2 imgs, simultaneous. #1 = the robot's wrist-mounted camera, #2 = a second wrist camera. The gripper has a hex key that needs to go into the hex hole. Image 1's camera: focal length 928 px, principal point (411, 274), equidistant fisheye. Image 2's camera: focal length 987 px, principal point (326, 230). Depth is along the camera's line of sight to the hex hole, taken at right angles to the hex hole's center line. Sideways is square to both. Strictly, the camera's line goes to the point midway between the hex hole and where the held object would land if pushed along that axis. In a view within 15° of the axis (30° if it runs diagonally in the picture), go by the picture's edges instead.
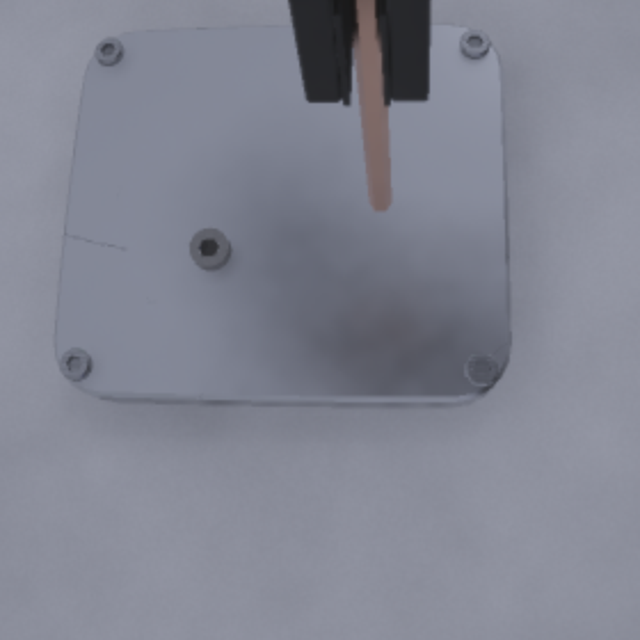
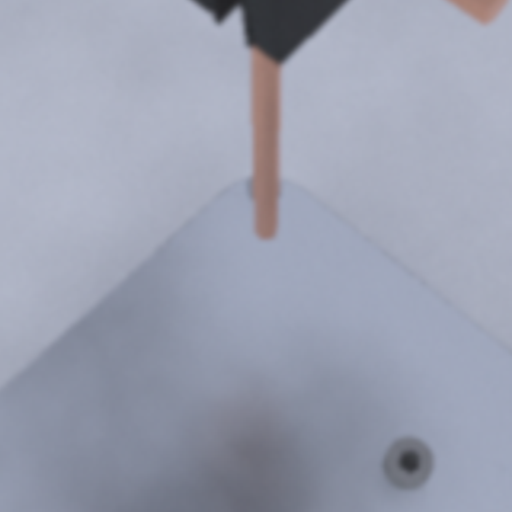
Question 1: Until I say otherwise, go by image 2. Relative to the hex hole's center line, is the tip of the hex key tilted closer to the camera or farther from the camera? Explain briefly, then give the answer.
If it were straight, the hex key would be seen about 29° from end-on
It's seen about 27° from end-on
Its top leans 29 - 27 = 2° closer to the camera, so its tip points farther from the camera
Final answer: farther
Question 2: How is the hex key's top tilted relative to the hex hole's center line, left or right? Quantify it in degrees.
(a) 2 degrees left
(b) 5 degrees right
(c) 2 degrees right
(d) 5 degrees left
a
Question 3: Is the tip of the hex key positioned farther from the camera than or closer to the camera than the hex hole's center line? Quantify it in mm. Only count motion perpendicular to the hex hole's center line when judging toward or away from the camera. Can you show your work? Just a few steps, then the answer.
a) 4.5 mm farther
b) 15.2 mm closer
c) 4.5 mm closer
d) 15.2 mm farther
Image 2: tip at (266, 230), hex hole at (410, 460)
Image 1: tip at (380, 203), hex hole at (208, 247)
Let g be the gap along the axis, d the offset away from image 2's camera, and s the offset to the right in image 2
s ≈ -28.1 mm
In image 2 it looks 15.6 mm out along the axis: 0.33 g + 0.91 d + 0.27 s = 15.6
In image 1 it looks -10.0 mm out along the axis: 0.35 g - 0.91 d + 0.22 s = -10.0
Solving: g = 28.5 mm, d = 15.2 mm
Final answer: d
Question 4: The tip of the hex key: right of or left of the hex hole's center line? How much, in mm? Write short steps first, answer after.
Tip at (266, 230), hex hole at (410, 460)
Gap along the axis ≈ 28.6 mm
Pushed straight in, it lands at (258, 319)
Its miss has a component of 184.0 px left
Scale that way ≈ 6.54 px/mm
Offset = 184.0 / 6.54 = 28.1 mm
Final answer: left, 28.1 mm
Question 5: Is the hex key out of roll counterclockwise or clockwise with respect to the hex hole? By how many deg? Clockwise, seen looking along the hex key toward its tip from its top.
Unclear from this view: probably between 26 degrees clockwise and 5 degrees counterclockwise. I'd look again from closer, or from another side.
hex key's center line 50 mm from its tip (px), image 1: (367, 12)
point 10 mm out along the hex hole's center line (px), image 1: (196, 230)
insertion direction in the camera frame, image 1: [0.00, 0.25, 0.97]
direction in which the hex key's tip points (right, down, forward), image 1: [0.00, 0.30, 0.95]
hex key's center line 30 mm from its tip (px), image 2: (266, 99)
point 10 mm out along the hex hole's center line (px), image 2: (422, 439)
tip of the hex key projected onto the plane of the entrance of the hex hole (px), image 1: (386, 255)
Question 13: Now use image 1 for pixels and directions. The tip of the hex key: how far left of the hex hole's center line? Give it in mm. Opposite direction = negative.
-28.2
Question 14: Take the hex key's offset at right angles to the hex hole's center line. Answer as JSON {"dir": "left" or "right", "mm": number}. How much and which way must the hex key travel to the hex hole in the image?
{"dir": "left", "mm": 28.2}
